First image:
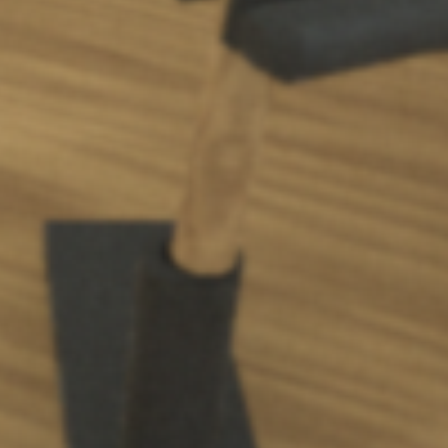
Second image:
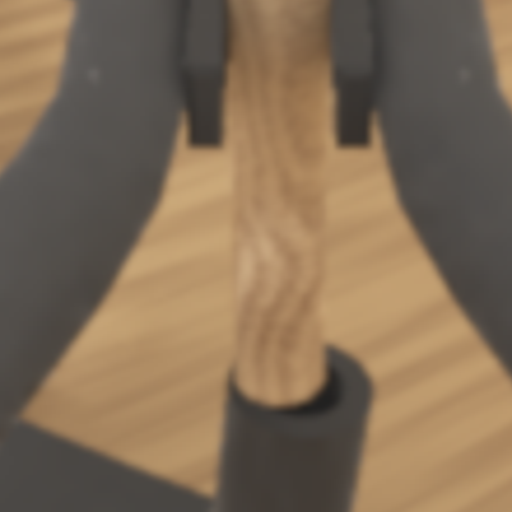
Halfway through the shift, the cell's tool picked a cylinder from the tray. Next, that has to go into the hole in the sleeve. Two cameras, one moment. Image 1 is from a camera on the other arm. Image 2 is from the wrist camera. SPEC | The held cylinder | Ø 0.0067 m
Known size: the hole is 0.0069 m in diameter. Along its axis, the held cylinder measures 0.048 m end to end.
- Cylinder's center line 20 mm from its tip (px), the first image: [236, 98]
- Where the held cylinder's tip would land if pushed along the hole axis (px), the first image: [202, 263]
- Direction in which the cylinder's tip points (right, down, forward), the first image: [-0.08, 0.77, 0.63]
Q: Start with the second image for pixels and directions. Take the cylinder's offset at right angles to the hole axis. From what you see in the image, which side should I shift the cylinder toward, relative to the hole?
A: The right
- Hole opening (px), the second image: [300, 385]
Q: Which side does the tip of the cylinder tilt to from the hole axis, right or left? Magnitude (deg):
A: Right, 5.3 degrees
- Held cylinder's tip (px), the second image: [279, 374]
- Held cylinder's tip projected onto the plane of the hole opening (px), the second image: [277, 386]
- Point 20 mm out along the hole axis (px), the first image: [212, 91]
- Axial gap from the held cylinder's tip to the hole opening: 0.001 m
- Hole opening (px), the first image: [191, 254]
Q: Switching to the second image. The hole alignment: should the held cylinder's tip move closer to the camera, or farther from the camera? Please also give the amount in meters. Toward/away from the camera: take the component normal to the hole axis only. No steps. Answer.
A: 0.000 m
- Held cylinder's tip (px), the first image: [203, 253]
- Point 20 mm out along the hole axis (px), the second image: [329, 181]
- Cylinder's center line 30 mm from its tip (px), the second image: [279, 46]
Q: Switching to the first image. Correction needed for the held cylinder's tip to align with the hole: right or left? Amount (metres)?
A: Left, 0.001 m
